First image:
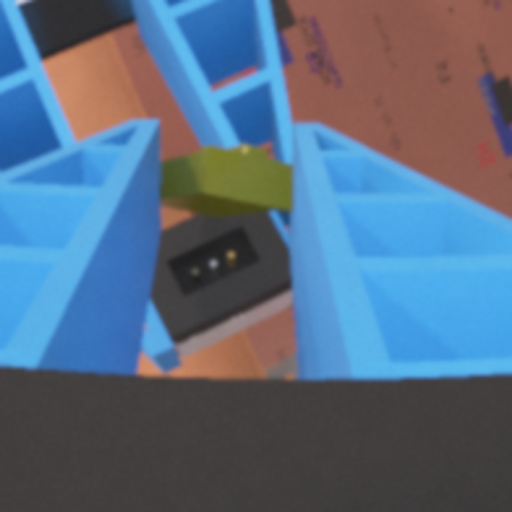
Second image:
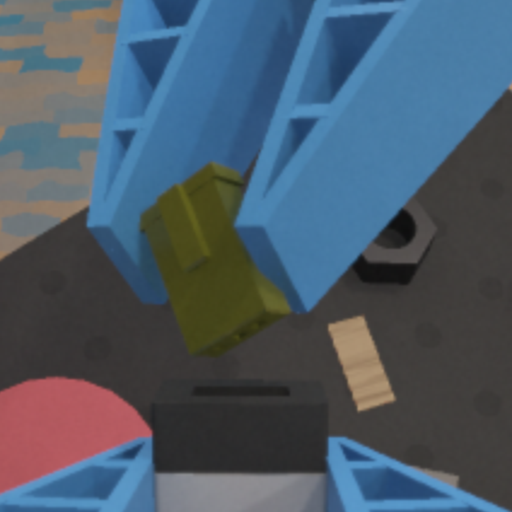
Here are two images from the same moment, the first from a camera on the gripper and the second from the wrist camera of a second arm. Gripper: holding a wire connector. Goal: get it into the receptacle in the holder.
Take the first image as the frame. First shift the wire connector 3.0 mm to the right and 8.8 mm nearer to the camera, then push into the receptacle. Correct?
Not yet. Tilt the wire connector's tail end 28 degrees to the left and 18 degrees further from the camera, pivoting on its leading end. Twist it 31 degrees anticlockwise, as seen from its tail end. Then make that move, and guide it straight in.
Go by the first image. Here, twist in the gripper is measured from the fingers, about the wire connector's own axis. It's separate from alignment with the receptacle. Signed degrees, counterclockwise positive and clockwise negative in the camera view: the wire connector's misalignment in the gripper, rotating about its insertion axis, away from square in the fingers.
-6°
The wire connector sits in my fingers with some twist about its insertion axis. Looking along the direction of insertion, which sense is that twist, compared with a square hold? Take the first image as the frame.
Clockwise
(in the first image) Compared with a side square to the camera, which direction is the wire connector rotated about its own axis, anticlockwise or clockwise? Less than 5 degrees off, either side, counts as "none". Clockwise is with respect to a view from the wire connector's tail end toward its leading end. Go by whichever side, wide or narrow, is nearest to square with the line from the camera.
Clockwise
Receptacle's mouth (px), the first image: [213, 260]
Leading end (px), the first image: [181, 191]
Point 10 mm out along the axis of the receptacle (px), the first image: [211, 243]
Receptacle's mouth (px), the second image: [240, 390]
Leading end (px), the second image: [241, 335]
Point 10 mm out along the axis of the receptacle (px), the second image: [240, 315]
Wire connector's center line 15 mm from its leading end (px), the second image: [199, 228]
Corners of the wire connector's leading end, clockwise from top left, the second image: [190, 357], [266, 310], [292, 313], [217, 358]
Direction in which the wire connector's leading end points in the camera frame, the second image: [0.37, 0.88, -0.30]
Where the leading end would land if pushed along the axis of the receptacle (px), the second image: [241, 406]
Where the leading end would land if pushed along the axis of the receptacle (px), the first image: [184, 209]
